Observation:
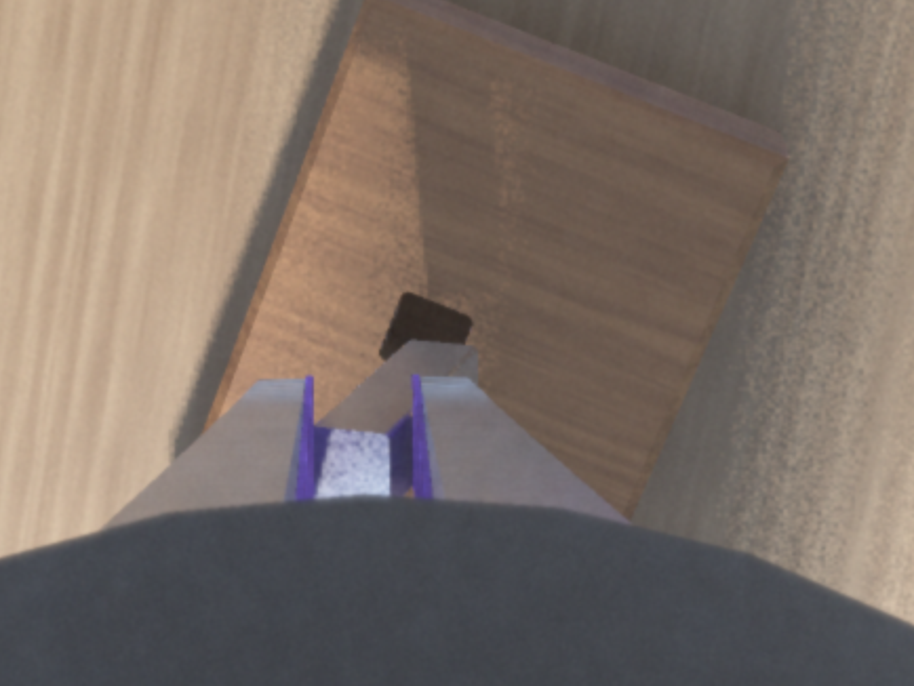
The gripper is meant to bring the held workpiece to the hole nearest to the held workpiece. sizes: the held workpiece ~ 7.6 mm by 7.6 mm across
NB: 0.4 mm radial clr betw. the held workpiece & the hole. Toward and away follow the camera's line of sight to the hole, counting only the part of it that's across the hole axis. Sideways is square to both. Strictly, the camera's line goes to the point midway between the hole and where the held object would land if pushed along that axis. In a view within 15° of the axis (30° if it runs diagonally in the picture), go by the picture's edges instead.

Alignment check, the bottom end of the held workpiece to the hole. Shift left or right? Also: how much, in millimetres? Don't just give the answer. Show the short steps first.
Tip at [442, 378], hole at [425, 338]
Gap along the axis ≈ 9.9 mm
Pushed straight in, it lands at [453, 350]
Its miss has a component of 30.4 px right
Scale that way ≈ 9.33 px/mm
Offset = 30.4 / 9.33 = 3.3 mm
Final answer: 3.3 mm left
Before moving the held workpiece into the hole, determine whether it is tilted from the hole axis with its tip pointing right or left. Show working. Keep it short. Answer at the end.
Tip at [442, 378]
20 mm back along its center line: [376, 443]
If it were straight, that would be at [417, 443]
The difference has a component of 37.1 px left
At about 10.83 px/mm, that's 37.1 / 10.83 = 3.4 mm
Its rear end leans asin(3.4 / 20) = 10° that way, so its tip points right
Final answer: right
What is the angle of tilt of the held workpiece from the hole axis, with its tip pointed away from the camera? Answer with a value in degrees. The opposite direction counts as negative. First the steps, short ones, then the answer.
If it were straight, the held workpiece would be seen about 19° from end-on
It's seen about 25° from end-on
Its rear end leans 25 - 19 = 6° away from the camera, so its tip points towards the camera
Final answer: -6
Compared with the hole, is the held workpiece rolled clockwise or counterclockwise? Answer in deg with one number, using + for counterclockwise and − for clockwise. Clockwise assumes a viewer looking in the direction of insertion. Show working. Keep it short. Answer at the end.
Across its tip, its midline runs from [407, 374] to [478, 381]
Matched to the hole, that would run from [409, 362] to [475, 394]
So it's rolled about 21° counterclockwise
Final answer: 21
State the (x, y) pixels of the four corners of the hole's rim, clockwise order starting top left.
[403, 288], [475, 318], [447, 386], [376, 357]
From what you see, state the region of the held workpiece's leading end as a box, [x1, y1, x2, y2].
[406, 339, 478, 417]
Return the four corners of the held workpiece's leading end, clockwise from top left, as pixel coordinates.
[406, 339], [478, 345], [478, 417], [407, 410]
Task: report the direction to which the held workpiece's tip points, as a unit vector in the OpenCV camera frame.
[0.36, -0.19, 0.91]
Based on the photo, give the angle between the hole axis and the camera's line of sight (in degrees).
18
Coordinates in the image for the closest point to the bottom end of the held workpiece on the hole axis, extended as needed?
[413, 365]
